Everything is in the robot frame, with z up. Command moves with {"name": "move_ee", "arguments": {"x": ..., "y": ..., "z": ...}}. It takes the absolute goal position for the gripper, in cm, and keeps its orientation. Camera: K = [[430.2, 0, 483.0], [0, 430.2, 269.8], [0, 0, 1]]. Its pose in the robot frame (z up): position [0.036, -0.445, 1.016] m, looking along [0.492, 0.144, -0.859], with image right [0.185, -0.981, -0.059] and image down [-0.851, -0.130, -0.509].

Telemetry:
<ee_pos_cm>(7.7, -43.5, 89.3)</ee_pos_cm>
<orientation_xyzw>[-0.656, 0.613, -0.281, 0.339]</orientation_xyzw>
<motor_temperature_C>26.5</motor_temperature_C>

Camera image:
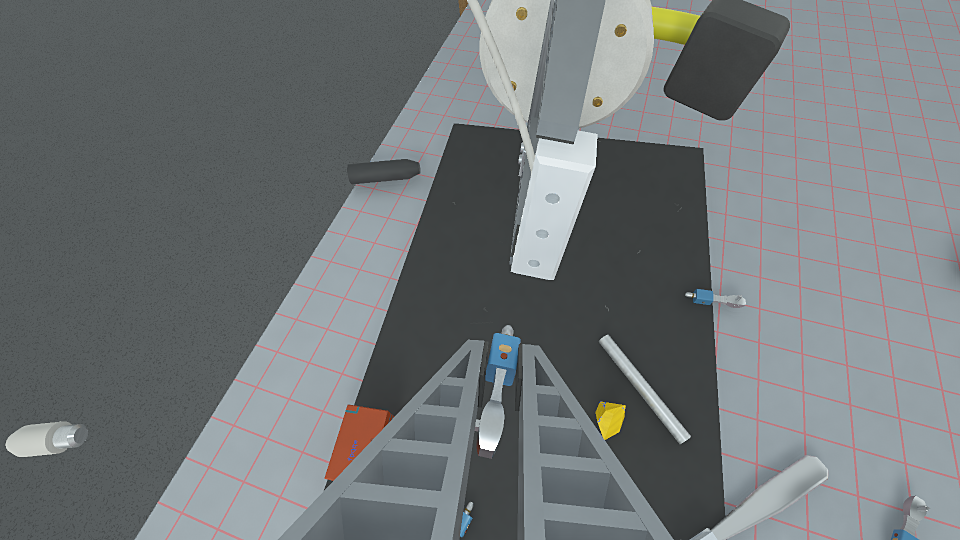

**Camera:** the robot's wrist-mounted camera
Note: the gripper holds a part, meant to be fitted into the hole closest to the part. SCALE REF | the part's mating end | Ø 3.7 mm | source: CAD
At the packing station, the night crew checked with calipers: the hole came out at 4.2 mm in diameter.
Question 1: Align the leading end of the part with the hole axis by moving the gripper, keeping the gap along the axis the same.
{"name": "move_ee", "arguments": {"x": 7.7, "y": -44.0, "z": 89.3}}
